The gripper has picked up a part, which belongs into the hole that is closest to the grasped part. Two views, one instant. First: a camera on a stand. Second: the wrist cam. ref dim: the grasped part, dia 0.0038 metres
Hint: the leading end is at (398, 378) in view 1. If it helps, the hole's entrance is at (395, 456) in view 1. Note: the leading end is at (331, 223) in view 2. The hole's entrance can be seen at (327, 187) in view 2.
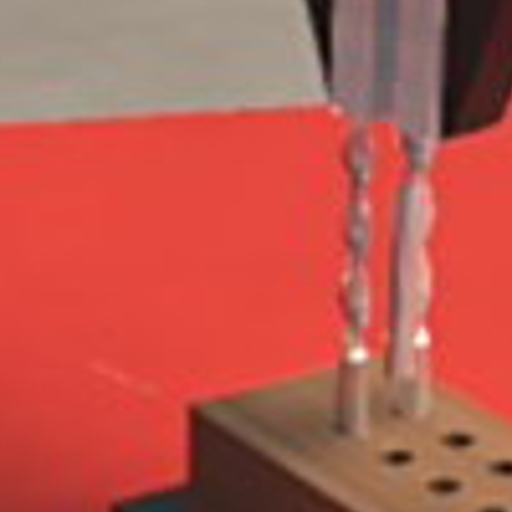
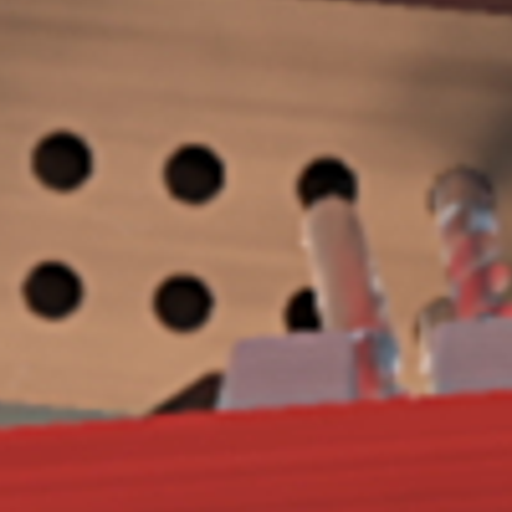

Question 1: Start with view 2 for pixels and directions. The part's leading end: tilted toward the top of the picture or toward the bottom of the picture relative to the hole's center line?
Up

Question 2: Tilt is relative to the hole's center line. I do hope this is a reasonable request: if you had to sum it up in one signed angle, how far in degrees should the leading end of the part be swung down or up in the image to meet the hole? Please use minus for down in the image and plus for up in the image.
-7°

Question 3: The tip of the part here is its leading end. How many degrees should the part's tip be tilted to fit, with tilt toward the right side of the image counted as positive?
6°

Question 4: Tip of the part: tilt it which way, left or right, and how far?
6° to the right

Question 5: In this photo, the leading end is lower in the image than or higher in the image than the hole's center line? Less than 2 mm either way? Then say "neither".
neither
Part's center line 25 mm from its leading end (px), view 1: (409, 177)
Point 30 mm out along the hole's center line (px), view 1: (401, 230)
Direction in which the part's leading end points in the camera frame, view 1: [-0.01, 0.98, 0.22]
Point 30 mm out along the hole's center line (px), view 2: (318, 283)
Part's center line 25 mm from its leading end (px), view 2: (368, 370)
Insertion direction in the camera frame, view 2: [0.05, -0.21, 0.98]
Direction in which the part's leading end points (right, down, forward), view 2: [-0.05, -0.33, 0.94]
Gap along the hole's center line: 10 mm
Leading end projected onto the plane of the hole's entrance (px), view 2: (333, 194)
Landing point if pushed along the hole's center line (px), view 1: (396, 454)

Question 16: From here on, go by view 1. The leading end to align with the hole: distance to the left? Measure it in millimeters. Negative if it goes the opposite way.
0
